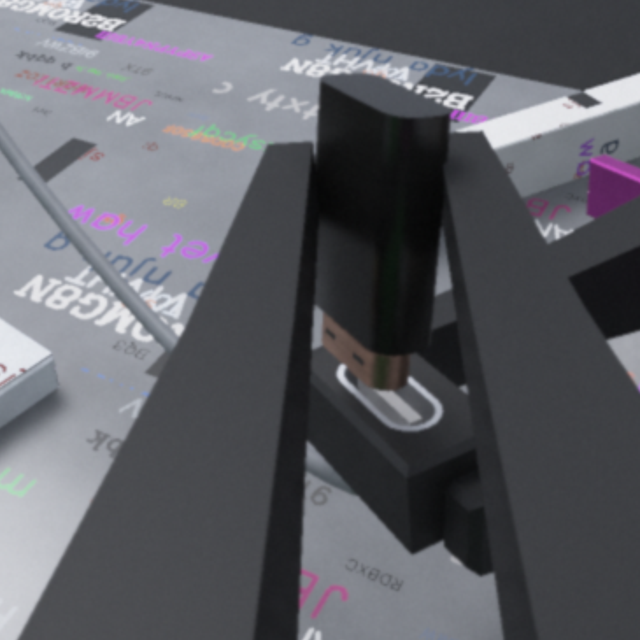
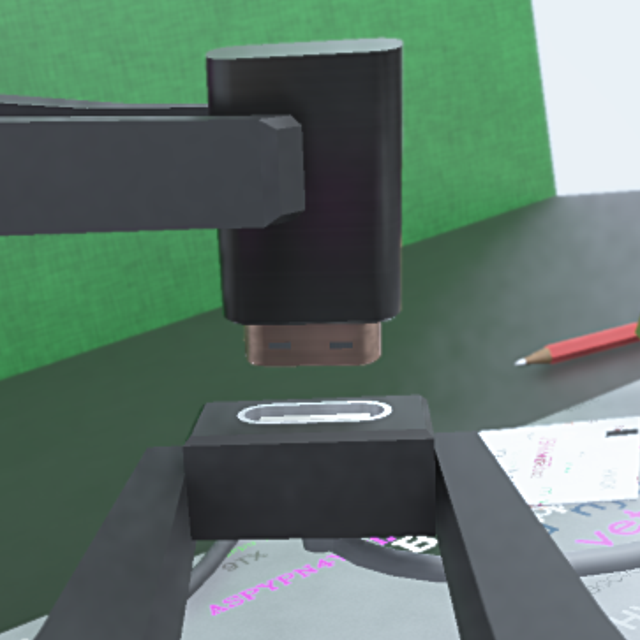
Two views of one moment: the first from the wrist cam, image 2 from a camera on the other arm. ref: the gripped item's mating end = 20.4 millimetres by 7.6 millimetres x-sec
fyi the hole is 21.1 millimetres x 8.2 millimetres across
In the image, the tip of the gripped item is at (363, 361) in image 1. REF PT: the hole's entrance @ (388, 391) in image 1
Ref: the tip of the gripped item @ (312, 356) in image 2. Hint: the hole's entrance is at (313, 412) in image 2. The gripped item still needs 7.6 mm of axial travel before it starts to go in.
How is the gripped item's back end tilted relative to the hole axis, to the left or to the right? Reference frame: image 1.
right
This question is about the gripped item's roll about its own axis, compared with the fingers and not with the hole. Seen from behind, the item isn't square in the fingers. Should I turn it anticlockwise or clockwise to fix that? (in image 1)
clockwise
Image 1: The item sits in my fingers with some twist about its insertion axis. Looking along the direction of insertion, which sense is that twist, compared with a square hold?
Counterclockwise
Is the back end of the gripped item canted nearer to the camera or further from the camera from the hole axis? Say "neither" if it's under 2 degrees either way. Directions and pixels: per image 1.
further
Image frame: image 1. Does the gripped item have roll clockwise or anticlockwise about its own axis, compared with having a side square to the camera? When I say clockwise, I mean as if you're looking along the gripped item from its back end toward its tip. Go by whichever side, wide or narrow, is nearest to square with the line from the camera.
anticlockwise
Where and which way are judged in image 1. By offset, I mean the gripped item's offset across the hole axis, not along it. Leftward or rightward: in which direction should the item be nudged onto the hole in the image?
Rightward
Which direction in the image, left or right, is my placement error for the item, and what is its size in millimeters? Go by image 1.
Left, 3.7 mm
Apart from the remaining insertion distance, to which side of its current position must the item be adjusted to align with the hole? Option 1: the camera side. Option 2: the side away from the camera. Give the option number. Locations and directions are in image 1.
2
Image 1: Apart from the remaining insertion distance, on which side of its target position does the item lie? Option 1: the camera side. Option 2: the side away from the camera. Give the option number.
1
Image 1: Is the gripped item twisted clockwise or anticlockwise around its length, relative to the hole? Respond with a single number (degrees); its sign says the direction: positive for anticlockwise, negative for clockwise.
-1
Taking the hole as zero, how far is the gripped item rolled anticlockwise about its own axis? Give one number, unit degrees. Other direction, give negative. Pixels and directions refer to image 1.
-1
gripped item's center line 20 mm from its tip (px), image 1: (371, 246)
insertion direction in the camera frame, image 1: [0.10, 0.92, 0.39]
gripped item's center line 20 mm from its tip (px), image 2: (308, 228)
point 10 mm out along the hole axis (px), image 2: (311, 347)
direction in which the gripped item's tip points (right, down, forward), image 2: [0.07, 0.88, 0.48]
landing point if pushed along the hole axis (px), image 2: (314, 404)
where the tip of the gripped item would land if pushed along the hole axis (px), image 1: (366, 400)
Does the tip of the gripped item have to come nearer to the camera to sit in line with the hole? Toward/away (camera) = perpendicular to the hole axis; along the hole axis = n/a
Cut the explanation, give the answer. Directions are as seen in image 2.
yes
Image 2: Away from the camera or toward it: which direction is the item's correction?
Toward the camera.
